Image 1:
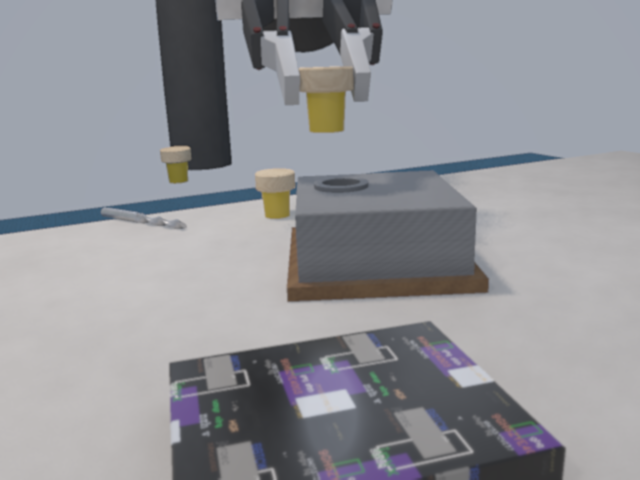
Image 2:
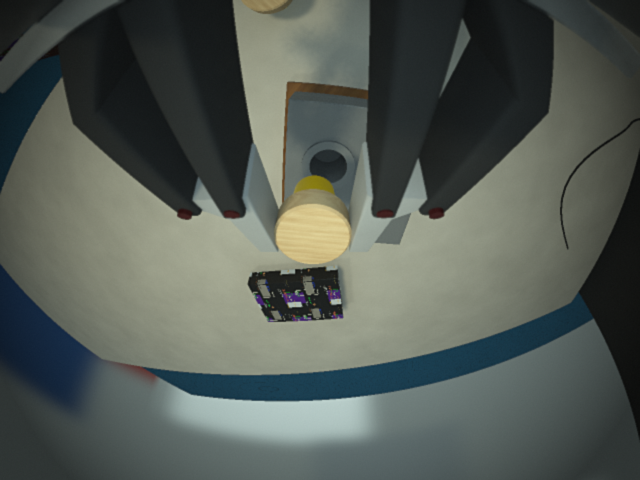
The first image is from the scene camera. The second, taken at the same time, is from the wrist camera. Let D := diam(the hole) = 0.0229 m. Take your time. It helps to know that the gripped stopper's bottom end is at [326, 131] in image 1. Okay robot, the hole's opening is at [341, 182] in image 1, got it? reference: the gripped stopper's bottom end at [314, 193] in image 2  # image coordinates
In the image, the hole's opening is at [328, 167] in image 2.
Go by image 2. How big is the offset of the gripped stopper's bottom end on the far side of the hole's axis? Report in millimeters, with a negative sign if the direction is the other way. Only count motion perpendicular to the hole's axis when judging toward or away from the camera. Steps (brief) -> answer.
Image 2: tip at [314, 193], hole at [328, 167]
Image 1: tip at [326, 131], hole at [341, 182]
Let g be the gap along the axis, d the offset away from image 2's camera, and s the offset to the right in image 2
s ≈ -7.6 mm
In image 2 it looks 12.9 mm out along the axis: 0.41 g + 0.91 d + 0.05 s = 12.9
In image 1 it looks 29.3 mm out along the axis: 0.98 g - 0.2 d + 0.03 s = 29.3
Solving: g = 30.3 mm, d = 0.9 mm
So: 0.9
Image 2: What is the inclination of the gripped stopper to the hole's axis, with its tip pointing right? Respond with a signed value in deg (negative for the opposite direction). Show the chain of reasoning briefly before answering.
Tip at [314, 193]
30 mm back along its center line: [312, 230]
If it were straight, that would be at [312, 230]
The difference has a component of 0.8 px right
At about 2.45 px/mm, that's 0.8 / 2.45 = 0.3 mm
Its rear end leans asin(0.3 / 30) = 1° that way, so its tip points left
So: -1
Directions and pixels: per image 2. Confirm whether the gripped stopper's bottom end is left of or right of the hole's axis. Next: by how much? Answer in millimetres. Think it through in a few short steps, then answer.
Tip at [314, 193], hole at [328, 167]
Gap along the axis ≈ 30.3 mm
Pushed straight in, it lands at [315, 168]
Its miss has a component of 12.5 px left
Scale that way ≈ 1.66 px/mm
Offset = 12.5 / 1.66 = 7.5 mm
So: Left, 7.5 mm
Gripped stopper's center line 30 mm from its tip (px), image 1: [325, 76]
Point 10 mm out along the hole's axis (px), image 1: [340, 165]
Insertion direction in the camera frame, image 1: [0.04, 0.95, 0.30]
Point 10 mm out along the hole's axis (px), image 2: [328, 174]
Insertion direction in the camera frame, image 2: [0.00, -0.64, 0.77]
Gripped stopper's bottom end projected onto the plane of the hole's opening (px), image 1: [328, 183]
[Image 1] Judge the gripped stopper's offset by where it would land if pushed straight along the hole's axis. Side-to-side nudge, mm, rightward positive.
7.4 mm
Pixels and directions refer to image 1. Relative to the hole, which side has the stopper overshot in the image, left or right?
Left
